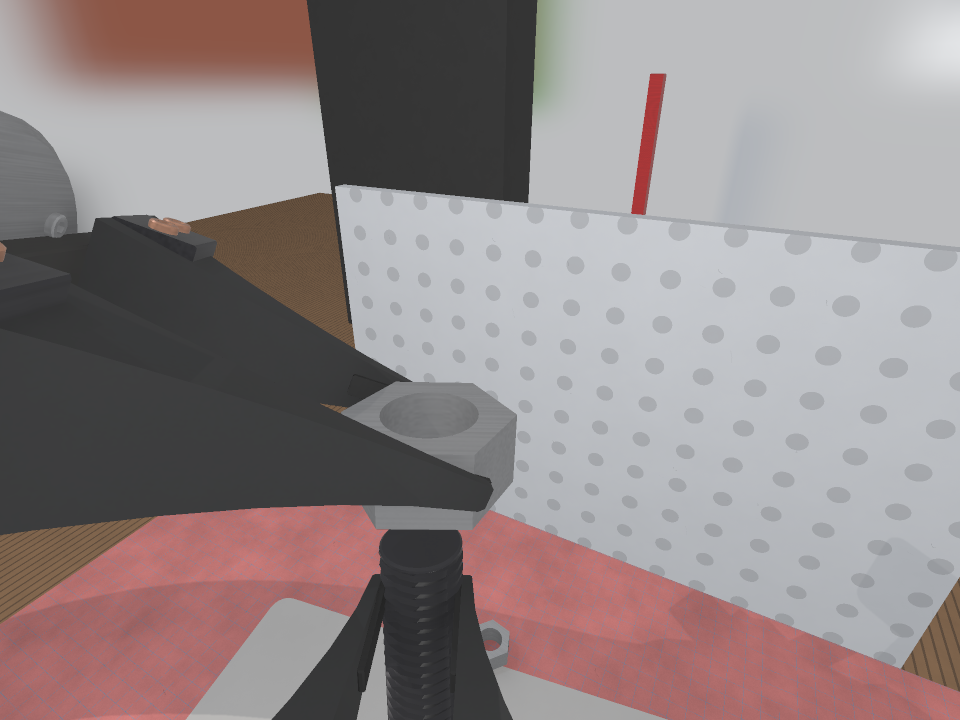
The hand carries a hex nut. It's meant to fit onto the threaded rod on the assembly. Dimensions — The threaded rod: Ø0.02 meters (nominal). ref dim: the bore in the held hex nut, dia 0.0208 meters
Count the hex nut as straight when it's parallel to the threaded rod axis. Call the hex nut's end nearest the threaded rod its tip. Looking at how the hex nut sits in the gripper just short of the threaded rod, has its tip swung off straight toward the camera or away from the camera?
Its tip has swung 4° away from the camera.
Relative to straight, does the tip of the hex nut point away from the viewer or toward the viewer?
away
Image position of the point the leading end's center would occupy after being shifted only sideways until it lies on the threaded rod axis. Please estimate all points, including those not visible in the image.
(419, 480)
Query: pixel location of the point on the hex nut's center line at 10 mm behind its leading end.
(429, 442)
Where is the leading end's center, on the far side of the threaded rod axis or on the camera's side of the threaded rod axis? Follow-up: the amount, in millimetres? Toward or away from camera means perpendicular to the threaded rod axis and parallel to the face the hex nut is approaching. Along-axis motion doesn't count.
1 mm to the camera's side
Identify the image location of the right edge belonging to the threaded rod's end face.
(459, 538)
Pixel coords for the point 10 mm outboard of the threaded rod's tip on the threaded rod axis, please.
(420, 503)
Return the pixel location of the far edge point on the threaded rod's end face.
(420, 517)
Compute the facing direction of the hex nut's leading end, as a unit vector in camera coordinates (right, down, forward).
[-0.03, 0.94, 0.35]
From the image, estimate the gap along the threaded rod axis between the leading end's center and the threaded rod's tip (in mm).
16
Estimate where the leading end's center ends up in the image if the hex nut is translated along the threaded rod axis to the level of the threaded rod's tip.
(431, 541)
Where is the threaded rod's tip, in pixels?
(421, 540)
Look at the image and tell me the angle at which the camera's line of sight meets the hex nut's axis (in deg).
55
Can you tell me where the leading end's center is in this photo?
(430, 481)
